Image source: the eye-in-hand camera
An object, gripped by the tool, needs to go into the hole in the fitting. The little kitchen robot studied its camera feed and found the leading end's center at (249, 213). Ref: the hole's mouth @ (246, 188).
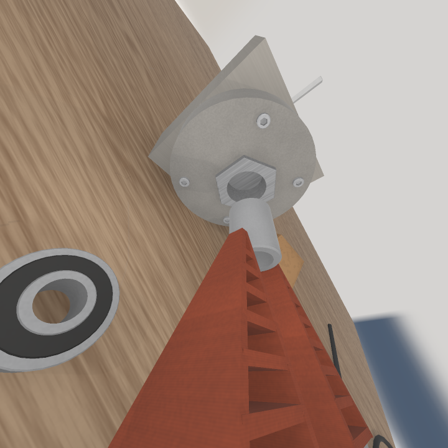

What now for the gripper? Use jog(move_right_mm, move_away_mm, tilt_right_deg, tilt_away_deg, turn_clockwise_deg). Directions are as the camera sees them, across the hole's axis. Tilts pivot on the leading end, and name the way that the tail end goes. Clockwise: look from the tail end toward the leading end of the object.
jog(0.0, 0.0, 0, 0, 0)
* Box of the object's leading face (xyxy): [229, 197, 270, 227]
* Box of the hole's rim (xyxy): [226, 171, 266, 203]
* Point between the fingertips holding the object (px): (254, 246)
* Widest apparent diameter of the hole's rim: 40 px
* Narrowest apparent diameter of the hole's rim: 32 px
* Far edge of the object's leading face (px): (251, 227)
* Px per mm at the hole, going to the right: 1.7
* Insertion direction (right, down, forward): [0.01, -0.74, 0.67]
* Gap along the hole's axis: 21.0 mm
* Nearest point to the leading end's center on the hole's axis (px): (249, 213)
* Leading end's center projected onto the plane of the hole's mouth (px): (246, 188)
